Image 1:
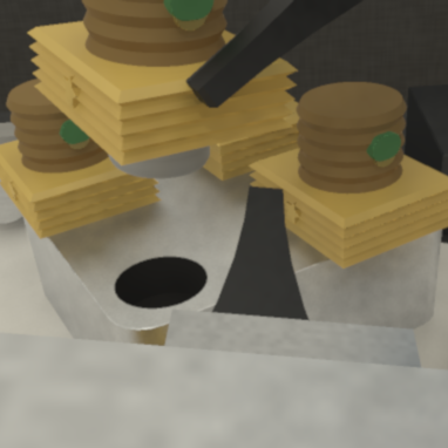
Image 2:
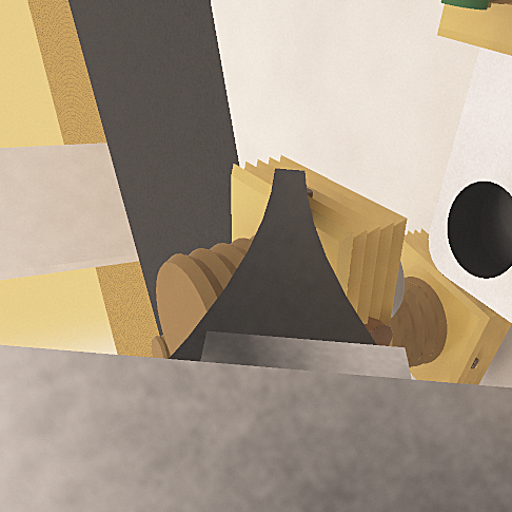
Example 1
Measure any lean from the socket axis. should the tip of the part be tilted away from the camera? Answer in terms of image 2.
no

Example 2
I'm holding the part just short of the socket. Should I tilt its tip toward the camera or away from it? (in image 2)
Toward the camera.

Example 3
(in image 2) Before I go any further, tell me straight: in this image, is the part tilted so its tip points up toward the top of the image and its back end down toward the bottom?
Yes

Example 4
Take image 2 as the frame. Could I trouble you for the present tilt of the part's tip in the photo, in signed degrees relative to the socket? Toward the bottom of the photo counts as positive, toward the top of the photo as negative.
-6°

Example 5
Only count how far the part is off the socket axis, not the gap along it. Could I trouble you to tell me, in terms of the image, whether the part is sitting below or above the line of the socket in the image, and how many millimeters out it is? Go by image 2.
Below, 6 mm

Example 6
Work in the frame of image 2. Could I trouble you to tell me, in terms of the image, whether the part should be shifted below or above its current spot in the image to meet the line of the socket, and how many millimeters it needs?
Above, 6 mm

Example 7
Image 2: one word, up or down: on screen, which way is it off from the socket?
down
